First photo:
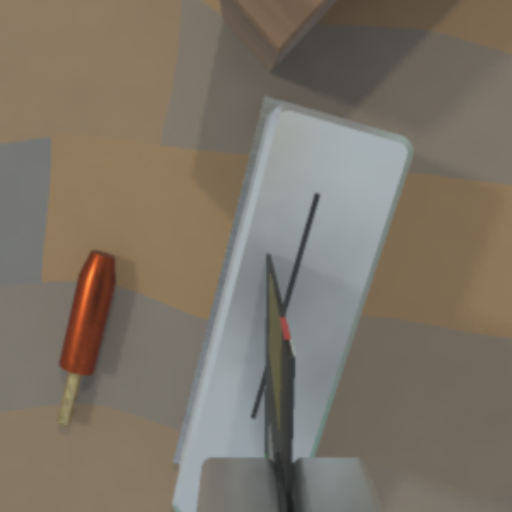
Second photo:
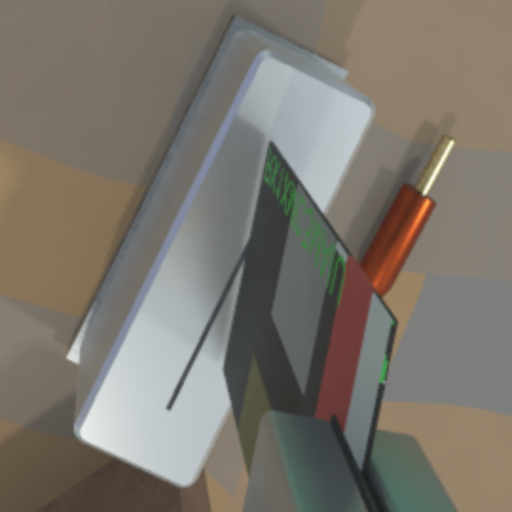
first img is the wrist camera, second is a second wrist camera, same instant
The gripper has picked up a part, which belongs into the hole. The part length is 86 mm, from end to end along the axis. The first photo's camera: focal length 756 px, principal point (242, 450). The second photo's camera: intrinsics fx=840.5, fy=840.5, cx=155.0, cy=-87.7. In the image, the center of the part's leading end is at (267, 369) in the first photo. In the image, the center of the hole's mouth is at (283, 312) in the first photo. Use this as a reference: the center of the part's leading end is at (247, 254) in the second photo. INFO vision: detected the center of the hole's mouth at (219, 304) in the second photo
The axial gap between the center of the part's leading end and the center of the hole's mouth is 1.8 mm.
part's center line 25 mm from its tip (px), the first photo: (270, 403)
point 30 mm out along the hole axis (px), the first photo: (291, 345)
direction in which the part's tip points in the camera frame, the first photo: [0.00, -0.38, 0.92]
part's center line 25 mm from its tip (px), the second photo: (267, 305)
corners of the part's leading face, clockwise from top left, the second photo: (267, 146), (271, 146), (227, 363), (223, 363)
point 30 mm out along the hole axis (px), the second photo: (238, 375)
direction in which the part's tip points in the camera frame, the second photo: [-0.05, 0.00, 1.00]
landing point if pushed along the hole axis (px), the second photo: (246, 251)
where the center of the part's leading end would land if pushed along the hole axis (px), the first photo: (266, 367)
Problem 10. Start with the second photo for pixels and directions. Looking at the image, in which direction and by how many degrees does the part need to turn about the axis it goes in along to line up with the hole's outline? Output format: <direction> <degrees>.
clockwise 15
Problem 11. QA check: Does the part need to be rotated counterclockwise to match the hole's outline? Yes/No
No
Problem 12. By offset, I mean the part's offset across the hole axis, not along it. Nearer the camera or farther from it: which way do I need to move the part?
Farther from it.
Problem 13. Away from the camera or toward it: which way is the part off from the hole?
toward
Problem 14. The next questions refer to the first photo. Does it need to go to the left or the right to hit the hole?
right
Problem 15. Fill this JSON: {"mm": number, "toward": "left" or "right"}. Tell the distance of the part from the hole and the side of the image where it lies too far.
{"mm": 3.7, "toward": "left"}
